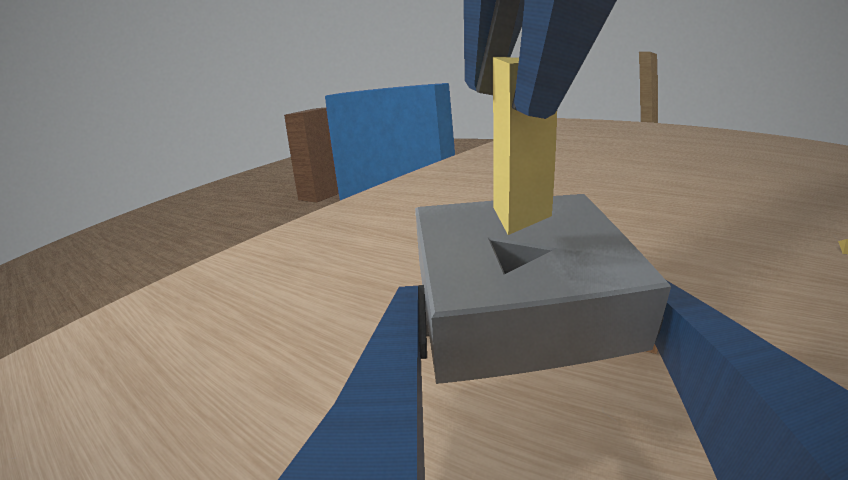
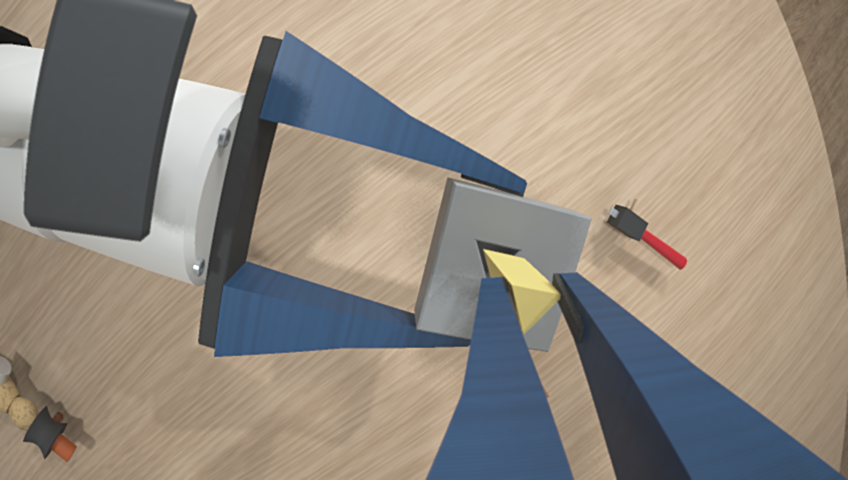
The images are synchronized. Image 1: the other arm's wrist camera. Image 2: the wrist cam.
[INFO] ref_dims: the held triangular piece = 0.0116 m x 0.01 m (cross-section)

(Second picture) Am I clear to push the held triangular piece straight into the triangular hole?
Yes. It's lined up and straight, so guide it straight in.
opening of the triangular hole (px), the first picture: [516, 252]
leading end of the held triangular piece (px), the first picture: [517, 219]
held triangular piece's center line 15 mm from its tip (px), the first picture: [519, 140]
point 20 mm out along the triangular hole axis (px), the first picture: [519, 152]
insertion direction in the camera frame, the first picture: [0.06, 0.88, 0.48]
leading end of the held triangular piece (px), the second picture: [500, 266]
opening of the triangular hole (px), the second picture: [494, 258]
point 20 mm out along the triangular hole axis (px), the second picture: [513, 280]
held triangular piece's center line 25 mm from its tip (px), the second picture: [527, 298]
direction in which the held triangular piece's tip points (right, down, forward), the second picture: [-0.07, -0.22, 0.97]
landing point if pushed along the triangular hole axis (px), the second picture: [494, 258]
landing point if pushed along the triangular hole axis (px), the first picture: [516, 252]
